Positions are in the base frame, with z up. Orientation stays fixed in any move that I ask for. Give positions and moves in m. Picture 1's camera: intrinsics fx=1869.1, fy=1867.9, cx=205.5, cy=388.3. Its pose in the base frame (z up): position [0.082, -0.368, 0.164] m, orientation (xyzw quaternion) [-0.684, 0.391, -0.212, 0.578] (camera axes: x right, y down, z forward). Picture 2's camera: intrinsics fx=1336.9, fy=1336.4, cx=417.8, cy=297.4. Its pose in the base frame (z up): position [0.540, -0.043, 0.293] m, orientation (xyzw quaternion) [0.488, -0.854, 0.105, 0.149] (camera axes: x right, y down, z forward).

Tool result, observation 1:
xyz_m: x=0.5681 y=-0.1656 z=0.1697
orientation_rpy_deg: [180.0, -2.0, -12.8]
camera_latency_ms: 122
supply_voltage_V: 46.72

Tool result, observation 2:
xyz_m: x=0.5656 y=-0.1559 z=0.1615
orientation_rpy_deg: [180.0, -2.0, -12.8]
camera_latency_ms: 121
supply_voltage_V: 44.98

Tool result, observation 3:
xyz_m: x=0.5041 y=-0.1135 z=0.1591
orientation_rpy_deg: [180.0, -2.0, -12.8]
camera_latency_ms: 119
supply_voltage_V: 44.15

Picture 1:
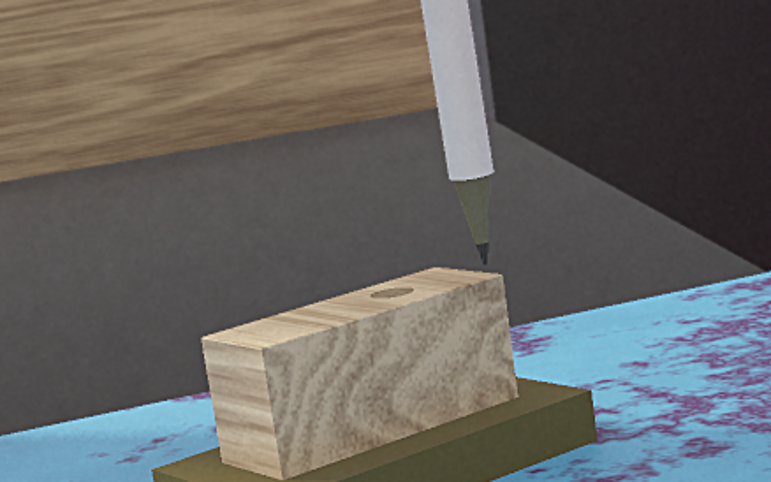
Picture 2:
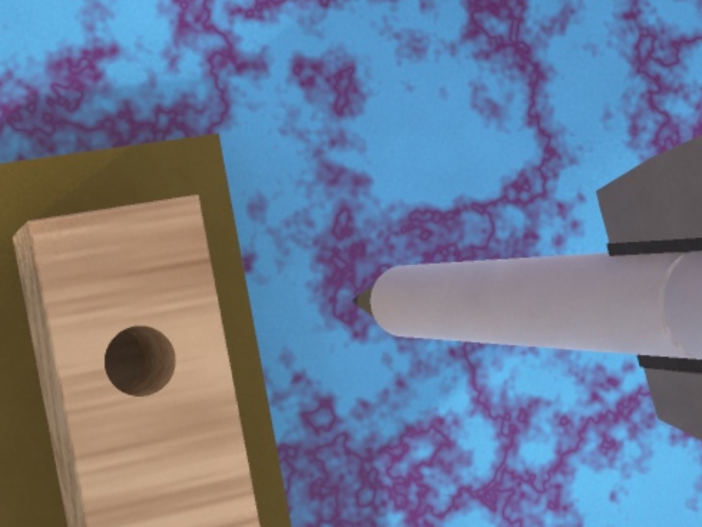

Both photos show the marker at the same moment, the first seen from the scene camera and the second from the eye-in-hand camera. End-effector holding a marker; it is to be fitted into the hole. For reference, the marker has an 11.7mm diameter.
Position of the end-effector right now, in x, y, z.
x=0.5041 y=-0.1135 z=0.1591

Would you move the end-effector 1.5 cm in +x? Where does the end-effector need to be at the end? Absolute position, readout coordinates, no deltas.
x=0.5191 y=-0.1135 z=0.1591
